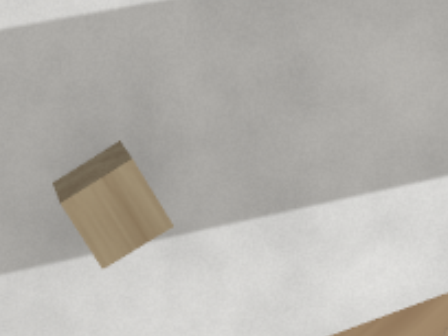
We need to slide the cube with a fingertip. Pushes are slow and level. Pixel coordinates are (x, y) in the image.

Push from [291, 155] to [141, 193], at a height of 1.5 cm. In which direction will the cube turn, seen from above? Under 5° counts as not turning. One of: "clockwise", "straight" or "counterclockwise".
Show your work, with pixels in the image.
In the image, it goes mostly left.
The center of mass is at [111, 204].
The push's line passes through the center of mass.
Pushing left, through the center of mass, slides it with almost no turn.
Answer: straight
